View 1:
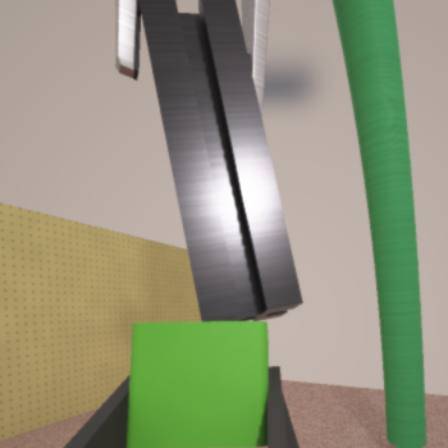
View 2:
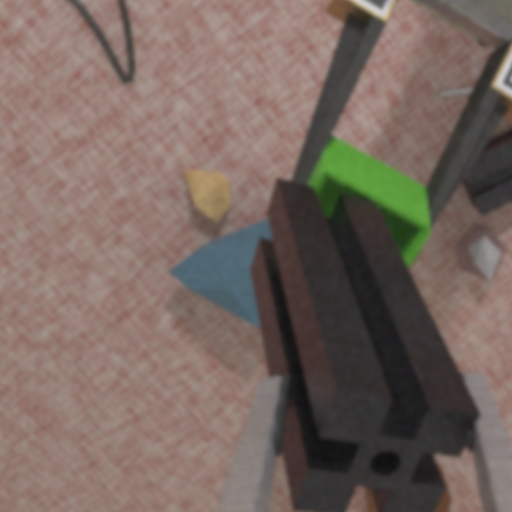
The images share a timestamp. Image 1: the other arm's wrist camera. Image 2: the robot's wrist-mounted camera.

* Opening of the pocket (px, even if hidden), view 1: (211, 330)
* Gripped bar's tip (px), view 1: (248, 318)
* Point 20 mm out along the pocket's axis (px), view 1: (212, 271)
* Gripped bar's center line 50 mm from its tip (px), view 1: (218, 178)
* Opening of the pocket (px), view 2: (348, 249)
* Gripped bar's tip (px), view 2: (312, 235)
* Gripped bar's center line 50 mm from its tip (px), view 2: (339, 321)
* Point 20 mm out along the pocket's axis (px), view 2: (346, 278)
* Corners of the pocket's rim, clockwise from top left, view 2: (326, 180), (421, 231), (368, 313), (277, 267)
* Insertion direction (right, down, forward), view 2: [0.01, -0.53, 0.85]
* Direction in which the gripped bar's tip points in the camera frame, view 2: [-0.20, -0.55, 0.81]
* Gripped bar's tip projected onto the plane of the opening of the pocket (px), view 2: (312, 231)
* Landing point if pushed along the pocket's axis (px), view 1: (248, 329)
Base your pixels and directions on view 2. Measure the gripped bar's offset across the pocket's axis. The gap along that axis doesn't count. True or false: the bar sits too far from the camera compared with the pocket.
False
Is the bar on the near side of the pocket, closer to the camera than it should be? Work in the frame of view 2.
Yes
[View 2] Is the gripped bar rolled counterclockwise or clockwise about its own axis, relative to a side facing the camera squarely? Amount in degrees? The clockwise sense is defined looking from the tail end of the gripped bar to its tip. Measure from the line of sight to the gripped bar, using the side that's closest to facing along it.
Clockwise, 33 deg
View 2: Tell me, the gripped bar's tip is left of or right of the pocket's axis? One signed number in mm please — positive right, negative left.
-11.4
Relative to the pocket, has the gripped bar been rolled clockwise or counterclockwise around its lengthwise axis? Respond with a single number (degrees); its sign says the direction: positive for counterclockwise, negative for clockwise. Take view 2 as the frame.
11
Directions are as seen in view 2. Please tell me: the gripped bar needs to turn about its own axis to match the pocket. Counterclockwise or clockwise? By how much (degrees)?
Clockwise, 11 deg
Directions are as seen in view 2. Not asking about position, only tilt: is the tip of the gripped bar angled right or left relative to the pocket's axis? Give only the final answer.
Left
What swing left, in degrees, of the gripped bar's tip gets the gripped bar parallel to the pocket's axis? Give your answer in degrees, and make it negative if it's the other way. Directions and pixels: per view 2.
-12
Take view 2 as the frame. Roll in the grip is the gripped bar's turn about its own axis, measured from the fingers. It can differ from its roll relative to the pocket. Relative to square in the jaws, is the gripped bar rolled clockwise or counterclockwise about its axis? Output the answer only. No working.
Clockwise
